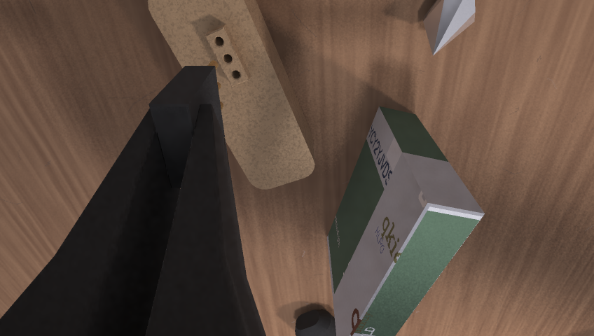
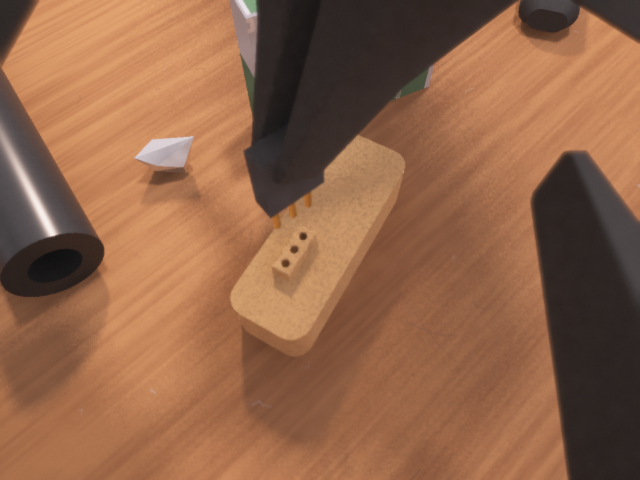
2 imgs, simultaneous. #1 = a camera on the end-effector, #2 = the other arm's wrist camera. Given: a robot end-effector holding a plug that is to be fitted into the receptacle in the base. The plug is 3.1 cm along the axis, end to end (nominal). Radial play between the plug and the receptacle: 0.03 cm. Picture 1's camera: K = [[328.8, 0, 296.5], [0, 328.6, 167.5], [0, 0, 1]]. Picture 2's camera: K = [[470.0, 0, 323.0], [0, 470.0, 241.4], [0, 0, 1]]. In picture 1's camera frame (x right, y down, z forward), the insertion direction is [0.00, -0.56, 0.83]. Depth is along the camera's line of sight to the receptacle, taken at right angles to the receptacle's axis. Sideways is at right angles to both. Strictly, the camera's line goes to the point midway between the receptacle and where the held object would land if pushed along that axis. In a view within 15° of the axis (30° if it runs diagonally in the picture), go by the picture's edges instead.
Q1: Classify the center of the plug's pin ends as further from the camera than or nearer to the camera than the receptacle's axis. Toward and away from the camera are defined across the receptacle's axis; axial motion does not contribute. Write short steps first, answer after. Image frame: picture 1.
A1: Picture 1: tip at (216, 85), receptacle at (227, 58)
Picture 2: tip at (293, 214), receptacle at (294, 249)
Let g be the gap along the axis, d the offset away from picture 1's camera, and s the offset to the right in picture 1
s ≈ 1.2 mm
In picture 1 it looks 6.8 mm out along the axis: 0.33 g + 0.94 d - 0.02 s = 6.8
In picture 2 it looks 9.1 mm out along the axis: 0.44 g - 0.09 d + 0.89 s = 9.1
Solving: g = 18.4 mm, d = 0.8 mm
Answer: further
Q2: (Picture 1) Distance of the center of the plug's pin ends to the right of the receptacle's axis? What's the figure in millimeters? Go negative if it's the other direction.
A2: 1.2
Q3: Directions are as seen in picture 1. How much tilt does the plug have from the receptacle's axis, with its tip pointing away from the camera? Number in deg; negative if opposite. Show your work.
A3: Tip at (216, 85)
30 mm back along its center line: (180, 147)
If it were straight, that would be at (180, 147)
The difference has a component of 0.0 px further from the camera
At about 4.85 px/mm, that's 0.0 / 4.85 = 0.0 mm
Its back end leans asin(0.0 / 30) = 0° that way
Answer: 0
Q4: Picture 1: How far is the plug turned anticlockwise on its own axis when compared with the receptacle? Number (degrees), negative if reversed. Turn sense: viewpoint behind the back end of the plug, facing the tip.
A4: -22
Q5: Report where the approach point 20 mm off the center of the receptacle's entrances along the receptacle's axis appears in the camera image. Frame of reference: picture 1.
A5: (212, 82)
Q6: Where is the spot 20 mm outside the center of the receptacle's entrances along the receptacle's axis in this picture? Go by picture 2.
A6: (289, 215)
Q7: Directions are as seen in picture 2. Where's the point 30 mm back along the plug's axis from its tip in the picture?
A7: (284, 141)
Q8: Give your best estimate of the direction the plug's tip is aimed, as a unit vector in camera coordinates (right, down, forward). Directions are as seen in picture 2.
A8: [0.00, 0.45, 0.89]
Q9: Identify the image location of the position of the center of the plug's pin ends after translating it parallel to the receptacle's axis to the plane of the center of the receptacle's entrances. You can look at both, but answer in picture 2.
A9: (296, 245)
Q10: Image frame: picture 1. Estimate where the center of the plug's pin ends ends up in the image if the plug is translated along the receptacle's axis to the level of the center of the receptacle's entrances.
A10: (229, 63)
